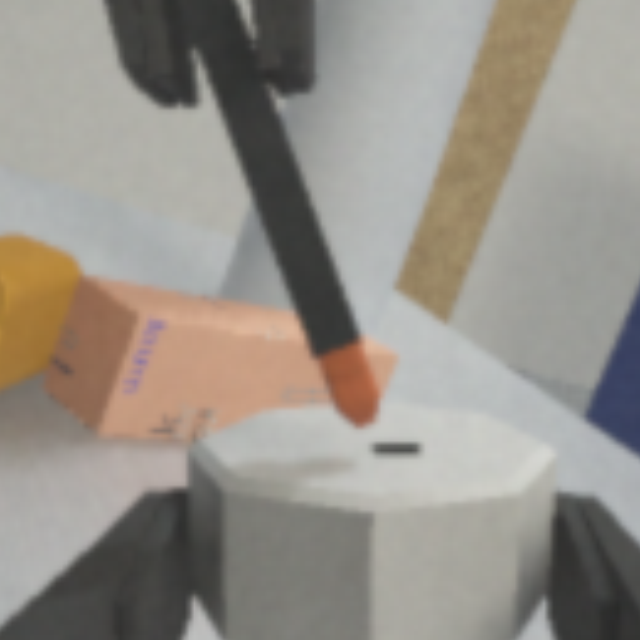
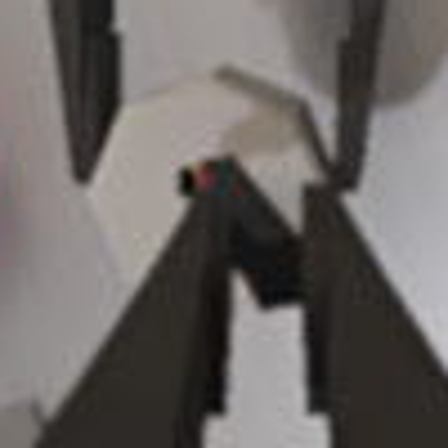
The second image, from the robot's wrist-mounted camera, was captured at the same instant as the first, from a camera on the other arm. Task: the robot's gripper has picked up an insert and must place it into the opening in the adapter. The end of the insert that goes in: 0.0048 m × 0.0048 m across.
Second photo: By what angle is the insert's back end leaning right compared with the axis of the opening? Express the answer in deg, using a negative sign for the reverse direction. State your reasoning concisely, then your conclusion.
Tip at (208, 169)
30 mm back along its center line: (246, 225)
If it were straight, that would be at (162, 224)
The difference has a component of 81.4 px right
At about 7.62 px/mm, that's 81.4 / 7.62 = 10.7 mm
Its back end leans asin(10.7 / 30) = 21° that way, so its tip points left
Answer: +21
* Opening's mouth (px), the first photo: (396, 448)
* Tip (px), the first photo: (366, 423)
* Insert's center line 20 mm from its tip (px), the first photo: (298, 242)
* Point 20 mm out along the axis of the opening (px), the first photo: (400, 264)
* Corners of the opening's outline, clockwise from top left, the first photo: (371, 441), (420, 442), (422, 456), (371, 455)
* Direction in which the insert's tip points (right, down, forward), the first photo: [0.33, 0.93, 0.17]
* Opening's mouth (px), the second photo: (193, 183)
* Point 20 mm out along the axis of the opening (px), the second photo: (163, 218)
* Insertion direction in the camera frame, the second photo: [0.07, -0.15, 0.99]
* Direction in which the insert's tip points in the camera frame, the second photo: [-0.29, -0.16, 0.94]
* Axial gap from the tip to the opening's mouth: 3.6 mm
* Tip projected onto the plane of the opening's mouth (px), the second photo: (213, 164)
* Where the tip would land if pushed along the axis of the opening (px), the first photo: (365, 456)
